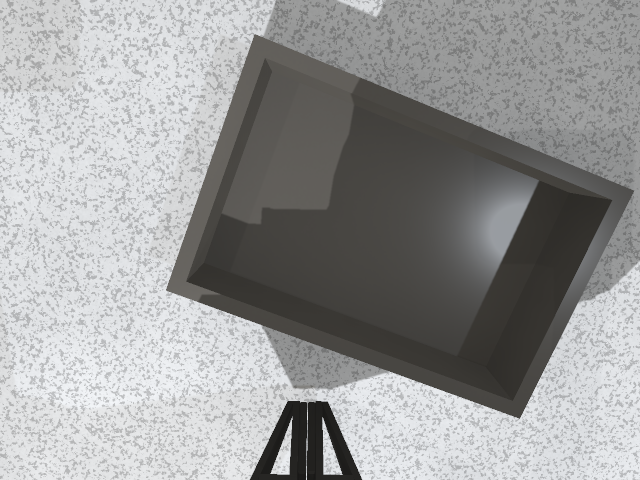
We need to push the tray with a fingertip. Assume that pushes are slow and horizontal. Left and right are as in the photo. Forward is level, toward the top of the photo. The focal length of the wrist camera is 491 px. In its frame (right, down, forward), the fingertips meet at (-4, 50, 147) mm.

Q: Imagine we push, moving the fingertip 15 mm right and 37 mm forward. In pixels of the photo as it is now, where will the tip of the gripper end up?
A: (360, 287)

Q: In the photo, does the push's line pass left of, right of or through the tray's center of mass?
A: Through it

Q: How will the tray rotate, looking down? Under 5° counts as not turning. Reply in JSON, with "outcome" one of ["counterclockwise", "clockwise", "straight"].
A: {"outcome": "straight"}

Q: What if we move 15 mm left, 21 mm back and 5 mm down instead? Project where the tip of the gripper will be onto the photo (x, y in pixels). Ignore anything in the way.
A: (259, 460)
